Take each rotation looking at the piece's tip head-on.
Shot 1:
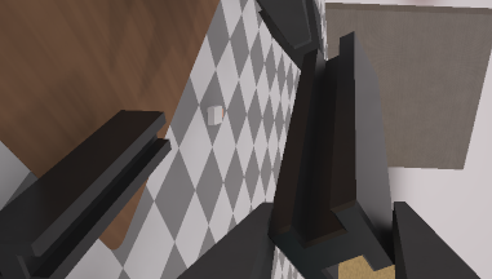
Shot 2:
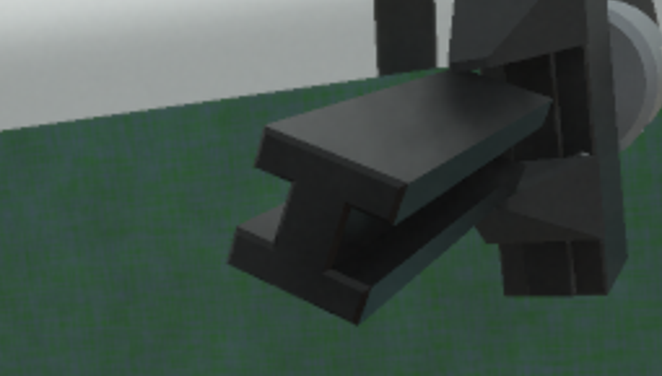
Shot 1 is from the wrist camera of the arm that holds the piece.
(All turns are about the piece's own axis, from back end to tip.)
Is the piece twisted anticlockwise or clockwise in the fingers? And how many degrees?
27° clockwise
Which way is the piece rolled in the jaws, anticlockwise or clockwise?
Clockwise
